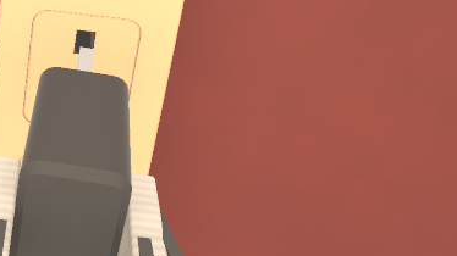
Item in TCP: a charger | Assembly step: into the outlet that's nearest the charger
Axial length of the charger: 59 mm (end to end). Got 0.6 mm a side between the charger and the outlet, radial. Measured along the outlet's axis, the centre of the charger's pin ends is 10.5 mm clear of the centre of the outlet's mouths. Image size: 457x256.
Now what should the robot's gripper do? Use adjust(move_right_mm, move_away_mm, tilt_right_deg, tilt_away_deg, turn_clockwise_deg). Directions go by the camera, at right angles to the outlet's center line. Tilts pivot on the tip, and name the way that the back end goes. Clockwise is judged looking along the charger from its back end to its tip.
adjust(0.0, 1.2, 3, -1, -1)

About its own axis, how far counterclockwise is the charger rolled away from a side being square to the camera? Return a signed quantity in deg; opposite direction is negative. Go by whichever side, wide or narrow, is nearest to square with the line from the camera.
-4
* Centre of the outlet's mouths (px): x=80, y=73
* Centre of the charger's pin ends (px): x=80, y=88
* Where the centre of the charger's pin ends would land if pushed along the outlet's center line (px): x=80, y=70
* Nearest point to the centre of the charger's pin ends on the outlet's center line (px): x=80, y=92
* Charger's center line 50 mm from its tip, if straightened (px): x=80, y=208
